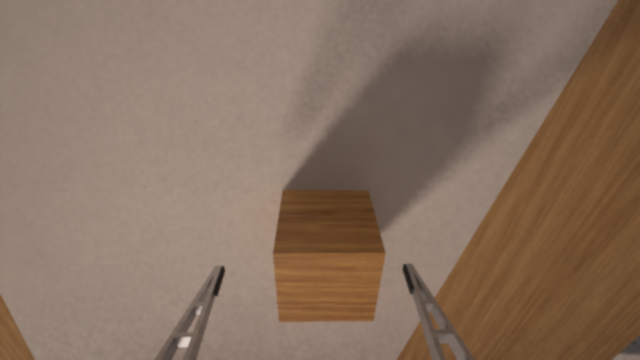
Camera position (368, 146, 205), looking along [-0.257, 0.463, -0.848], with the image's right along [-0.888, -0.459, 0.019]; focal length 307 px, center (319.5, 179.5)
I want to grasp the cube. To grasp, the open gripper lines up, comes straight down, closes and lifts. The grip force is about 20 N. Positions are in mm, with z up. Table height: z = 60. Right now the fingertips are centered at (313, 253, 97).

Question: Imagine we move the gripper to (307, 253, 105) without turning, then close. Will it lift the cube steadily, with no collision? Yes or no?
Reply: Yes
